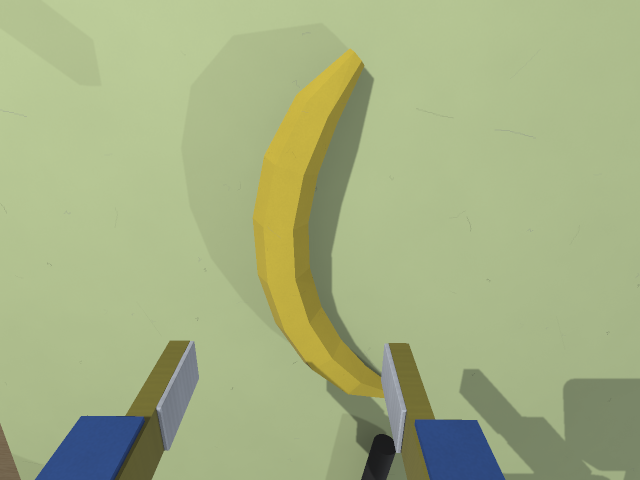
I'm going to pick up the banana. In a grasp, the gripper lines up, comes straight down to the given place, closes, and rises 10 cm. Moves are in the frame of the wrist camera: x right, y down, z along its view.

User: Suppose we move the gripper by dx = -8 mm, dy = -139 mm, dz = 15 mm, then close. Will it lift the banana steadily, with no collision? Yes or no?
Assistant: No

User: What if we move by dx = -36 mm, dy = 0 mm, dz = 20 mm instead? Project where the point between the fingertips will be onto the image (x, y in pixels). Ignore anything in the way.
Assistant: (211, 346)

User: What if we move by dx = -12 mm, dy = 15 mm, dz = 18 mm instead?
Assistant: (265, 382)
